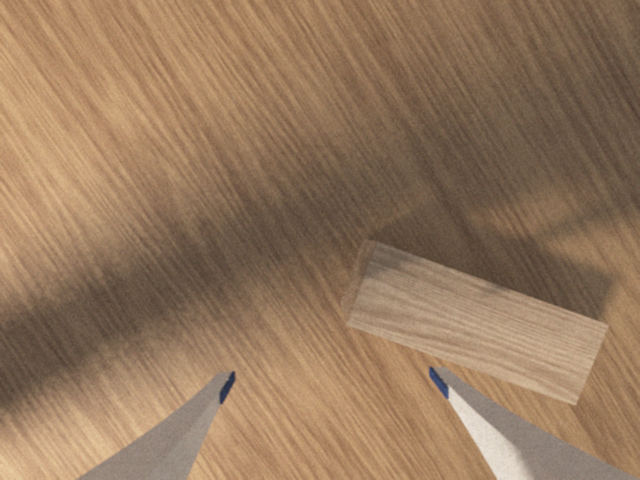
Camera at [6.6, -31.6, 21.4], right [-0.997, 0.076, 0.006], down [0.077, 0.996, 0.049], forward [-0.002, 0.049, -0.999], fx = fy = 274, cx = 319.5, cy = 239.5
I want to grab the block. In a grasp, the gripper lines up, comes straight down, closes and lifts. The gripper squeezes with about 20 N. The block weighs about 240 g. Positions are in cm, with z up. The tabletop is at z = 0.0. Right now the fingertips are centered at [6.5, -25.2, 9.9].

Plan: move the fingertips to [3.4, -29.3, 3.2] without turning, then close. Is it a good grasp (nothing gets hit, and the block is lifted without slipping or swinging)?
No

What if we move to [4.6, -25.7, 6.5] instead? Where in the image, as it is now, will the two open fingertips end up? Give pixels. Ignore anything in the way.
[288, 331] and [437, 327]

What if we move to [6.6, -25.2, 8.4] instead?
[242, 358] and [413, 354]

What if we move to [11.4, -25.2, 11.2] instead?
[97, 403] and [314, 398]

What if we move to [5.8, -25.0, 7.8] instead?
[262, 357] and [426, 353]

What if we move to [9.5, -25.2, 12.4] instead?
[126, 421] and [369, 415]

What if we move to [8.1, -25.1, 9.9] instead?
[200, 381] and [392, 376]

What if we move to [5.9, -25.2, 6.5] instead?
[266, 341] and [415, 337]

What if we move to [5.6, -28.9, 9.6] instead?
[250, 286] and [440, 282]
